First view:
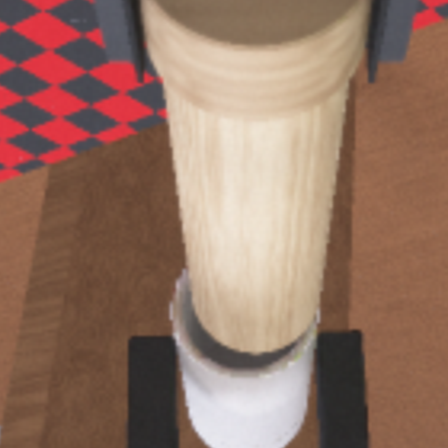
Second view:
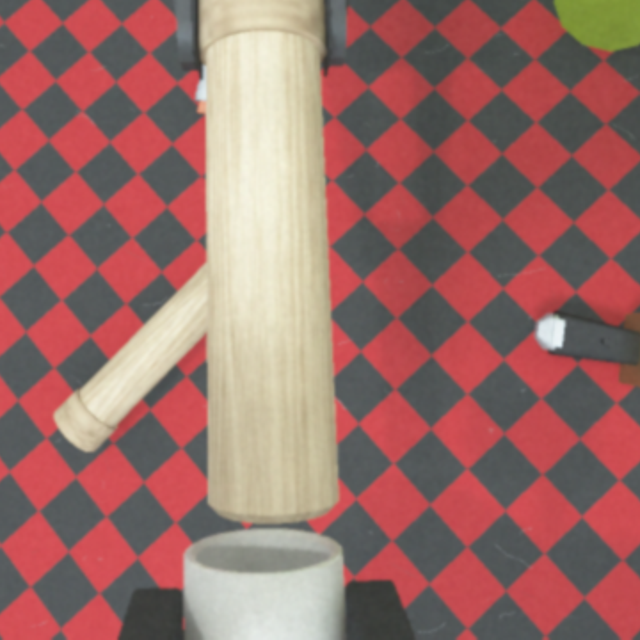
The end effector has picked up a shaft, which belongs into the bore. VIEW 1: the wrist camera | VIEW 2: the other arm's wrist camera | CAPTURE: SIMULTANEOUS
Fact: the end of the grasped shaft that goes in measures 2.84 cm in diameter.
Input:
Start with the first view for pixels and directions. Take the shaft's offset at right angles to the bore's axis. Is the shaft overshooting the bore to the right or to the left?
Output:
right

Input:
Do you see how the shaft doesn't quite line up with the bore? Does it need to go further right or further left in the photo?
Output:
It needs to go further left.

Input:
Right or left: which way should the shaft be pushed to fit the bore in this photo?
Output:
It should be pushed to the left.
